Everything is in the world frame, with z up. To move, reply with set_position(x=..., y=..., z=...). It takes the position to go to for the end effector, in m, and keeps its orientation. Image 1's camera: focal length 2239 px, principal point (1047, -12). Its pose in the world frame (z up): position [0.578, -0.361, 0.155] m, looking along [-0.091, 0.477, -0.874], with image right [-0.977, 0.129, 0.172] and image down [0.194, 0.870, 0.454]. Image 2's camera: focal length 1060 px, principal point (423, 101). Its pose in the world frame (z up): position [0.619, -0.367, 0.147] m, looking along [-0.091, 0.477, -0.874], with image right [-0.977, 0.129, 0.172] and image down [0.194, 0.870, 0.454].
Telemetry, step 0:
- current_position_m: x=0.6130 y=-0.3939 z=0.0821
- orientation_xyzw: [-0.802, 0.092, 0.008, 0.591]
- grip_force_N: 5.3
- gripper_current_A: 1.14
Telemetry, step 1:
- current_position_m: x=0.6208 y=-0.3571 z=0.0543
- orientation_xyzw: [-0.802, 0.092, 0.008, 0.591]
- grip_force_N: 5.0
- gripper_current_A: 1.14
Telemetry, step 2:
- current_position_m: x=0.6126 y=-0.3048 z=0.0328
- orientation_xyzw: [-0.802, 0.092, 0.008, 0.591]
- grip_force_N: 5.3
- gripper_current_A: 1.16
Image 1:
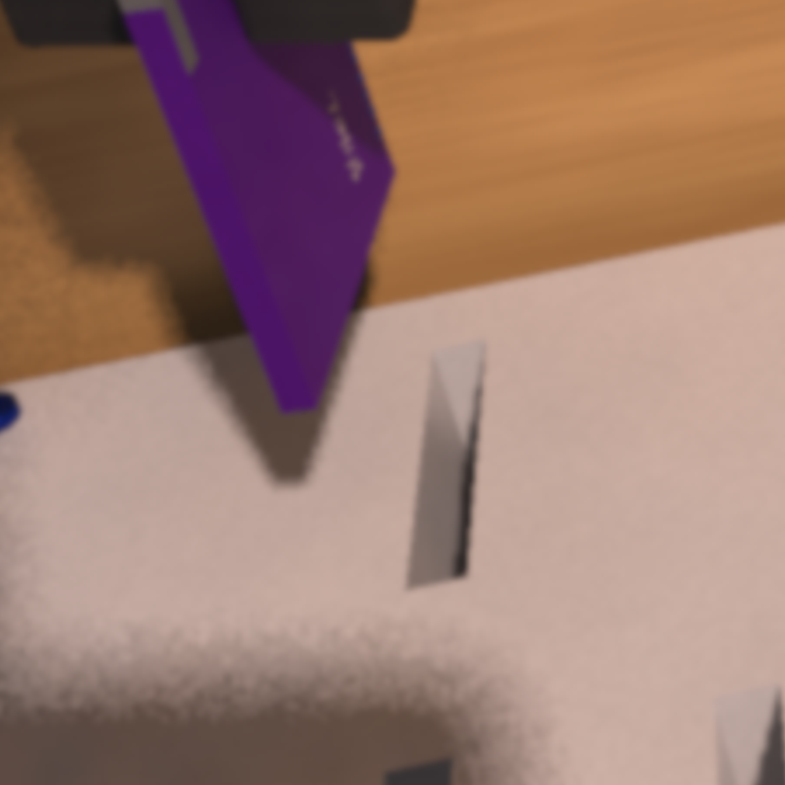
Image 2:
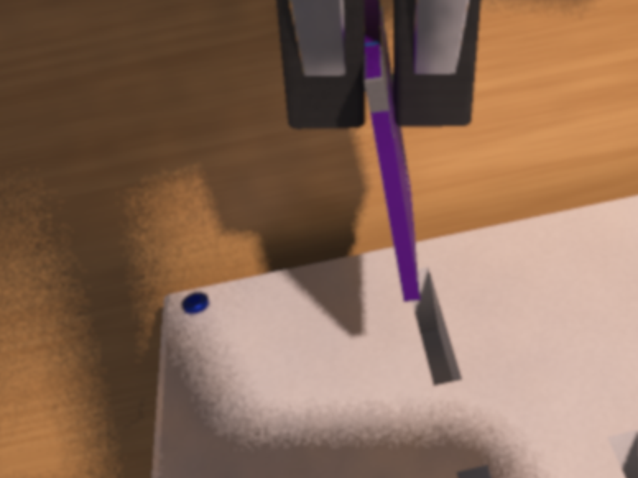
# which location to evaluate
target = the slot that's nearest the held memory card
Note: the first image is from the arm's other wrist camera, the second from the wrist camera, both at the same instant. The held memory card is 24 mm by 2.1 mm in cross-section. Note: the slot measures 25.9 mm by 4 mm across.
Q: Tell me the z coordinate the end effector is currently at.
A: 0.0328 m
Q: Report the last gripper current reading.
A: 1.16 A
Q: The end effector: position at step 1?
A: x=0.6208 y=-0.3571 z=0.0543
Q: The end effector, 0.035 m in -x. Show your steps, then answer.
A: Now at x=0.6126 y=-0.3048 z=0.0328
Move by x=-0.0350 y=0.0000 z=0.0000
x: 0.6126 - 0.0350 = 0.5776
y: -0.3048 + 0.0000 = -0.3048
z: 0.0328 + 0.0000 = 0.0328
Answer: set_position(x=0.5776, y=-0.3048, z=0.0328)
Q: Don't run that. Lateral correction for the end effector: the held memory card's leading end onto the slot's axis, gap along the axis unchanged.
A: set_position(x=0.6109, y=-0.3048, z=0.0281)
